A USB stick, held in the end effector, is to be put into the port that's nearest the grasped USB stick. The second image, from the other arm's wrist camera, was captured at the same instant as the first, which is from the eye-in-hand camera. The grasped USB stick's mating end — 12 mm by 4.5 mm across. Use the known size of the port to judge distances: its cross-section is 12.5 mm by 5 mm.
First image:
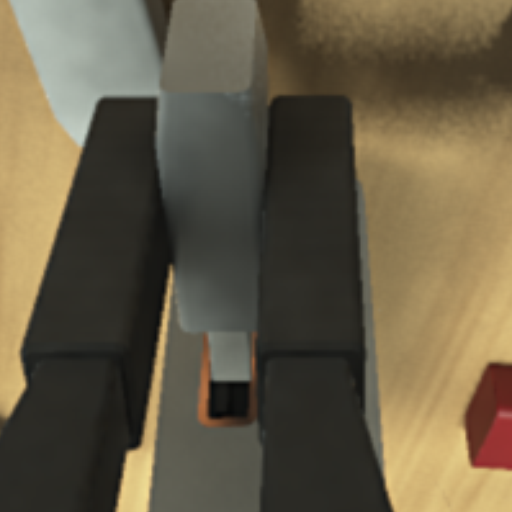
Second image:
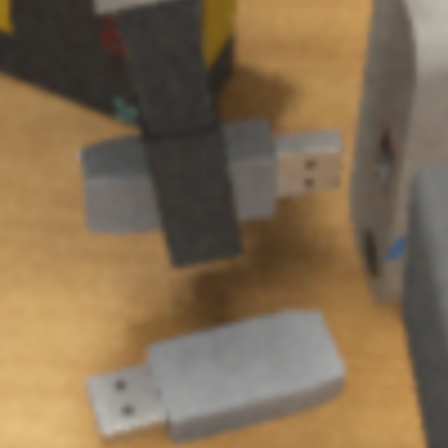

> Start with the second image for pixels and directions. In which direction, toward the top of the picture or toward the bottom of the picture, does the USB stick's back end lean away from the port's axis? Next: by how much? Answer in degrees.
0 degrees
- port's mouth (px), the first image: (229, 373)
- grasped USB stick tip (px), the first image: (234, 338)
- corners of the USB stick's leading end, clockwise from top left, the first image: (219, 297), (255, 297), (251, 382), (212, 382)
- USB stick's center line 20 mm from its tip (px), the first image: (225, 223)
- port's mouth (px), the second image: (385, 160)
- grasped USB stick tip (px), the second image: (339, 159)
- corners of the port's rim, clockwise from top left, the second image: (385, 126), (392, 149), (385, 194), (379, 172)
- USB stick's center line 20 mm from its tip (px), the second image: (225, 173)
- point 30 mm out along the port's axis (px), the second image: (215, 181)
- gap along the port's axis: 8.1 mm
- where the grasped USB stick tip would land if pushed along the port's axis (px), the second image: (384, 153)
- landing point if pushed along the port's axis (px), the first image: (238, 378)
